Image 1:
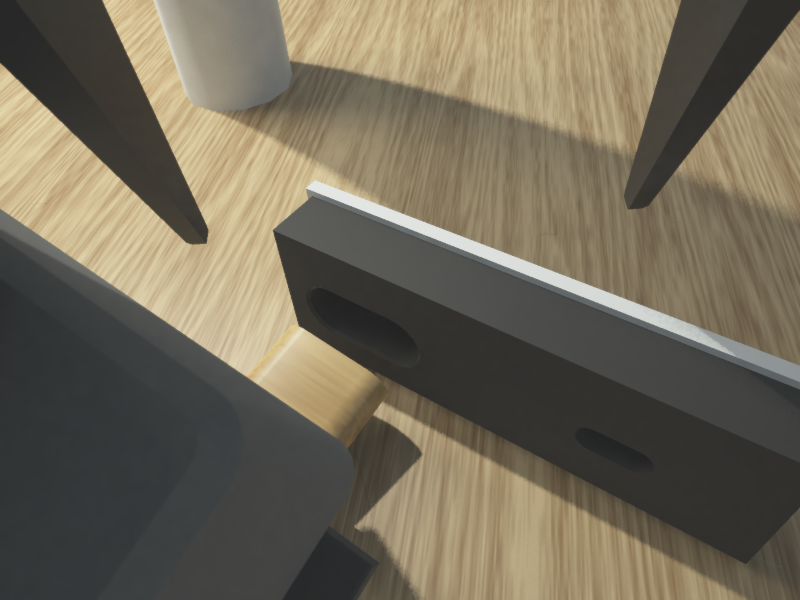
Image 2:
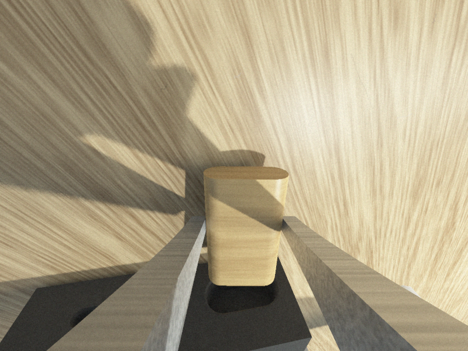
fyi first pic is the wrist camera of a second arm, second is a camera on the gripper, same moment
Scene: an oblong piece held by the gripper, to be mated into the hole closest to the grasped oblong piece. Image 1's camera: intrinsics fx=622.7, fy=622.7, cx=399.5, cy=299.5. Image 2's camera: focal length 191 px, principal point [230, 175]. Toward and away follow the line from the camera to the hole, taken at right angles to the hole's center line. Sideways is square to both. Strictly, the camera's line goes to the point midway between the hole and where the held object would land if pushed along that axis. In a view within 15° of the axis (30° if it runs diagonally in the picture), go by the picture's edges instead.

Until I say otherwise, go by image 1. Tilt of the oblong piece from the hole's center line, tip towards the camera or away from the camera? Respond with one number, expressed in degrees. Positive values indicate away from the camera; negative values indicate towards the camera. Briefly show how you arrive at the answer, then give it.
Tip at [338, 359]
10 mm back along its center line: [317, 385]
If it were straight, that would be at [317, 383]
The difference has a component of 2.0 px away from the camera
At about 1.31 px/mm, that's 2.0 / 1.31 = 1.5 mm
Its tail end leans asin(1.5 / 10) = 9° that way, so its tip points towards the camera
So: -9
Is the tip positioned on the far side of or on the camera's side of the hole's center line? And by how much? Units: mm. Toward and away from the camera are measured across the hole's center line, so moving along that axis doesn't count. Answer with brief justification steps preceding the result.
Image 1: tip at [338, 359], hole at [360, 327]
Image 2: tip at [241, 273], hole at [241, 290]
Let g be the gap along the axis, d the offset away from image 1's camera, and s the offset to the right in image 1
s ≈ 1.5 mm
In image 1 it looks 11.7 mm out along the axis: 0.88 g + 0.48 d = 11.7
In image 2 it looks 7.9 mm out along the axis: 0.45 g + 0.86 d + 0.23 s = 7.9
Solving: g = 11.9 mm, d = 2.6 mm
So: 2.6 mm to the far side
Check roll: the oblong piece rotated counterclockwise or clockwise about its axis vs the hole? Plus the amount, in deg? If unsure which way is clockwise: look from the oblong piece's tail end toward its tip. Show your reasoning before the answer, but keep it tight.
Across its tip, its midline runs from [291, 329] to [387, 391]
Matched to the hole, that would run from [293, 334] to [386, 387]
So it's rolled about 9° clockwise
So: 9° clockwise
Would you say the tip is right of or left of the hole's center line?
right
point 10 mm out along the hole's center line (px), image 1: [340, 349]
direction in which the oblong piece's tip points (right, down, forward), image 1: [0.57, -0.72, 0.41]
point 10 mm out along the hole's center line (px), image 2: [242, 280]
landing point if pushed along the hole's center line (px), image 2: [240, 285]
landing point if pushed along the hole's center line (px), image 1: [361, 333]
